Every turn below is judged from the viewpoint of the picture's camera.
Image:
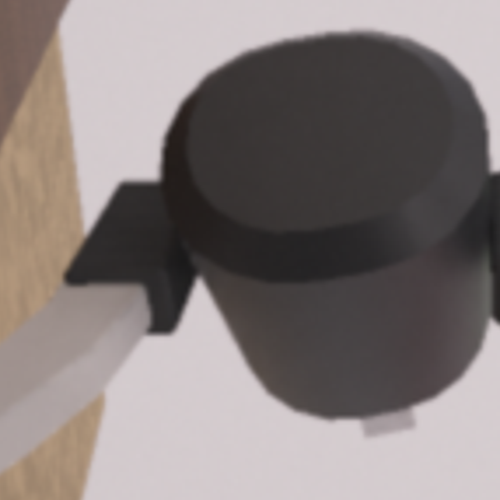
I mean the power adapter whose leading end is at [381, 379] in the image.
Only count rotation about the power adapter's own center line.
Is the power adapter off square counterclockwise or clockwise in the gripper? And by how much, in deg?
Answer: Counterclockwise, 11°

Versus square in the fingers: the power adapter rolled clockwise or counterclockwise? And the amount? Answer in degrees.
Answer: Counterclockwise, 11°
